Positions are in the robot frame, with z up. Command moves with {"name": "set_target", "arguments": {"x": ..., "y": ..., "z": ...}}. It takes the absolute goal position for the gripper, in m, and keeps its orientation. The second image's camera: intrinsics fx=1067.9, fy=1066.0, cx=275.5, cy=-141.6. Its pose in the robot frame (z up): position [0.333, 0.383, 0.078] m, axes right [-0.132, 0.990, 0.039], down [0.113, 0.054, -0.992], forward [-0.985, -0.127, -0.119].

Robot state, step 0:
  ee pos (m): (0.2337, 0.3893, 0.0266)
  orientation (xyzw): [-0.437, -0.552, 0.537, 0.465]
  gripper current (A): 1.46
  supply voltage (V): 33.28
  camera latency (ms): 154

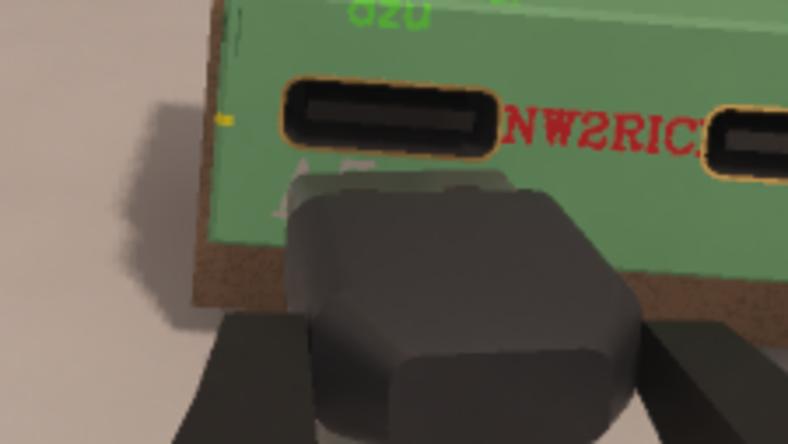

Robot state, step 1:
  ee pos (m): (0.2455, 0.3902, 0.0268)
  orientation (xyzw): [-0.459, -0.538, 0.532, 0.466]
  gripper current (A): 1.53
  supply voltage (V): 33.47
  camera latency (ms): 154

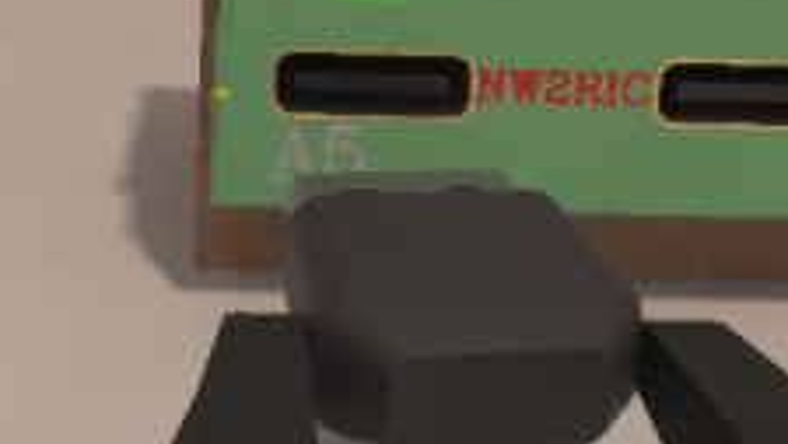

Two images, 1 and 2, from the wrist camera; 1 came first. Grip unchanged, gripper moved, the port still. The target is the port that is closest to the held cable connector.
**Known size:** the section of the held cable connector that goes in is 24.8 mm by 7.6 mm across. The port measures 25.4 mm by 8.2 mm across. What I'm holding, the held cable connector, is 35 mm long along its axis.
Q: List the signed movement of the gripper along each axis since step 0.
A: (0.0118, 0.0009, 0.0002)

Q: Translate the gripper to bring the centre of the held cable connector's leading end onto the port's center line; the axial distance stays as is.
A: {"name": "set_target", "arguments": {"x": 0.2456, "y": 0.3899, "z": 0.0330}}

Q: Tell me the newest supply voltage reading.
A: 33.47 V

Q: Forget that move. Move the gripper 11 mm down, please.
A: {"name": "set_target", "arguments": {"x": 0.2455, "y": 0.3902, "z": 0.0158}}
